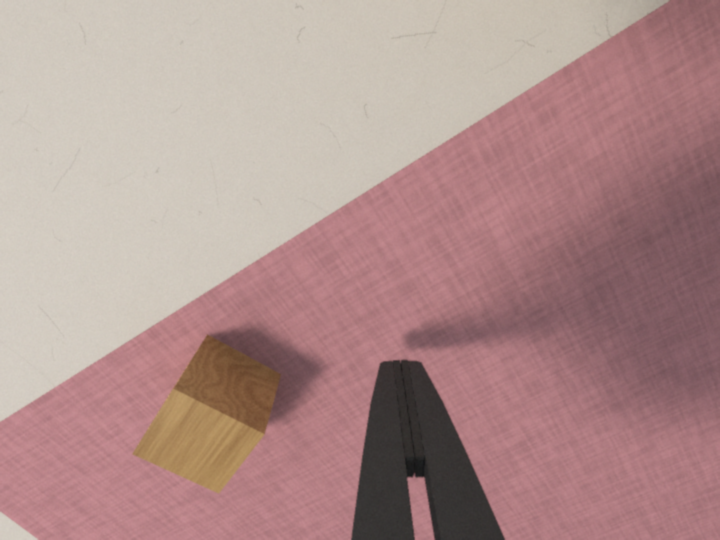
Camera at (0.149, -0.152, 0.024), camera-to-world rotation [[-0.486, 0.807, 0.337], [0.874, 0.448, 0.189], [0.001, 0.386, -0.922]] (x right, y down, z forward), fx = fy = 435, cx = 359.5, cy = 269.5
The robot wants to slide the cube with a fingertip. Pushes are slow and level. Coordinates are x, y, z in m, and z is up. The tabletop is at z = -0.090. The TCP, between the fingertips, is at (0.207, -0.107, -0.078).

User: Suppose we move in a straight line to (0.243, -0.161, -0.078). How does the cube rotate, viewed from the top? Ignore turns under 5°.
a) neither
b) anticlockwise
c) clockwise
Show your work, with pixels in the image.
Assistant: The push goes from (400, 367) to (172, 382).
In the image, it goes mostly left.
The center of mass is at (212, 410).
The push's line passes above the center of mass.
Pushing left, above the center of mass, turns it counterclockwise.
Answer: b

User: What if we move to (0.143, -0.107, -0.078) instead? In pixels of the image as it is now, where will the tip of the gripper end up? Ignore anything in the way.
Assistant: (540, 168)
